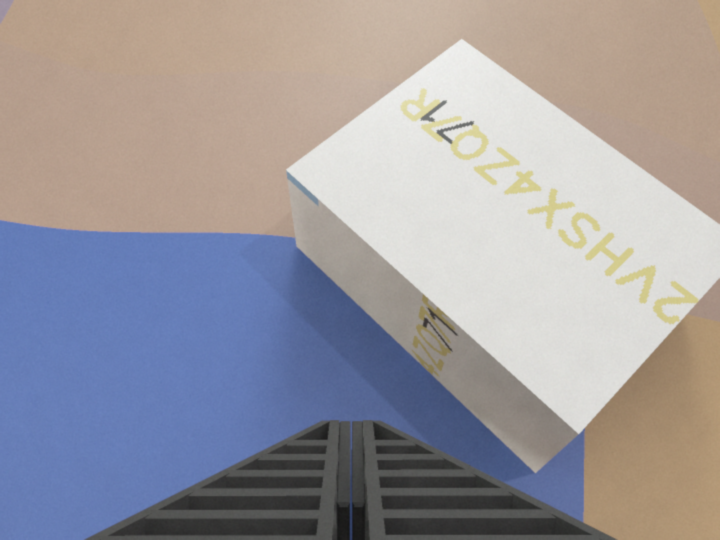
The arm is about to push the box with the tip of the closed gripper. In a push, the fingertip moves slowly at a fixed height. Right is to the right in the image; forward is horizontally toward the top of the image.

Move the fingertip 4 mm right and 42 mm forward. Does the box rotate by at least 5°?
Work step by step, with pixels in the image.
The push goes from (351, 449) to (372, 242).
In the image, it goes mostly up.
The center of mass is at (496, 245). Projected to the push's height, it's at (495, 250).
The push's line passes left of the center of mass.
Pushing up, left of the center of mass, turns it clockwise.
Answer: Yes.
